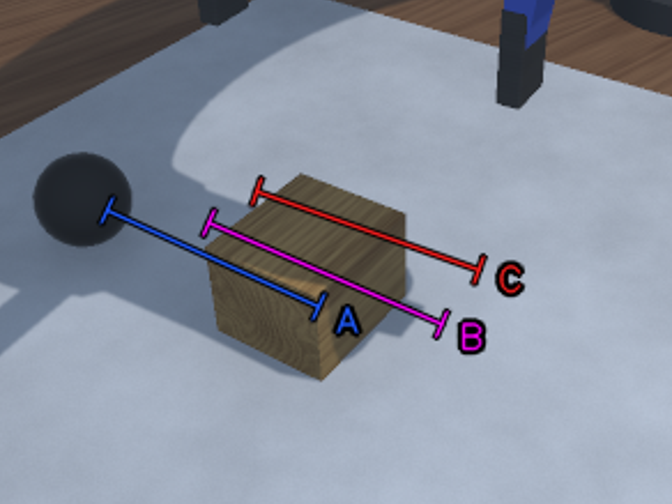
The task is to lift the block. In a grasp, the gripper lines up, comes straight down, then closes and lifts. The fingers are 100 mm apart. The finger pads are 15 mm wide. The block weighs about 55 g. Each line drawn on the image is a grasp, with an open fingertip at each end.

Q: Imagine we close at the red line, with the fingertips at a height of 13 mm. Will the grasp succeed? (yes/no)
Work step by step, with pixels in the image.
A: Open fingertips: (256, 191) and (478, 269)
Way in: clear.
Between the pads: nothing. They close 3 mm to the side of it.
Answer: no
